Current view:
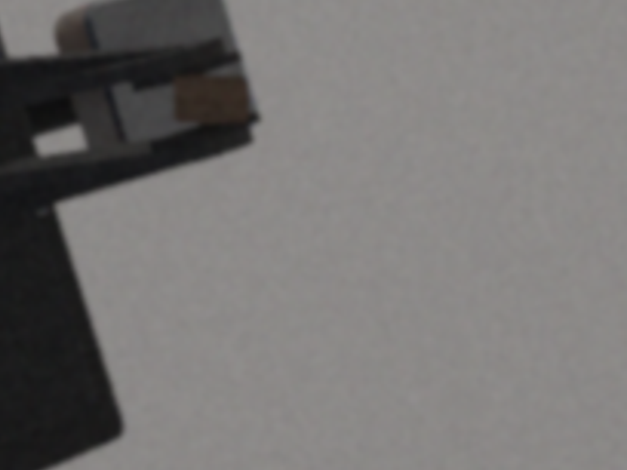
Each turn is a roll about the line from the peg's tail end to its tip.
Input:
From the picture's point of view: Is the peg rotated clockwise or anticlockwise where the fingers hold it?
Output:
Clockwise
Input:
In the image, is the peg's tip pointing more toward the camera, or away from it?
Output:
Toward
